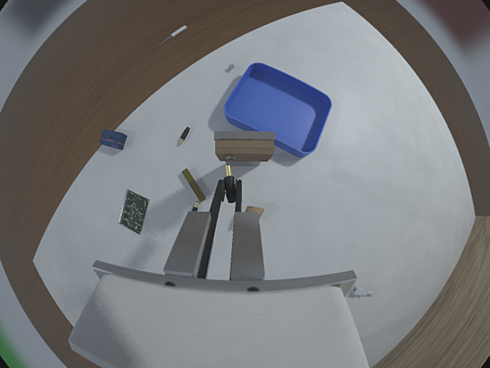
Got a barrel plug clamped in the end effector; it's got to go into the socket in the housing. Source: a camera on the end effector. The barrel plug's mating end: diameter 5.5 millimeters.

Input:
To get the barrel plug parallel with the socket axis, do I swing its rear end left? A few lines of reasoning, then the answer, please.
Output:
Leading end at [227, 165]
30 mm back along its center line: [231, 197]
If it were straight, that would be at [227, 197]
The difference has a component of 3.7 px right
At about 1.09 px/mm, that's 3.7 / 1.09 = 3.4 mm
Its rear end leans asin(3.4 / 30) = 7° that way, so its leading end points left
=> Yes

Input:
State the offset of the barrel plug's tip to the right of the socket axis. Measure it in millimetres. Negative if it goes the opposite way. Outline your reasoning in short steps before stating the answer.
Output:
Leading end at [227, 165], socket at [231, 158]
Gap along the axis ≈ 6.4 mm
Pushed straight in, it lands at [227, 158]
Its miss has a component of 3.4 px left
Scale that way ≈ 1.07 px/mm
Offset = 3.4 / 1.07 = 3.2 mm
=> -3.2

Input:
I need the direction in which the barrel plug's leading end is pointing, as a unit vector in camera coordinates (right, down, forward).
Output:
[-0.11, -0.99, 0.03]
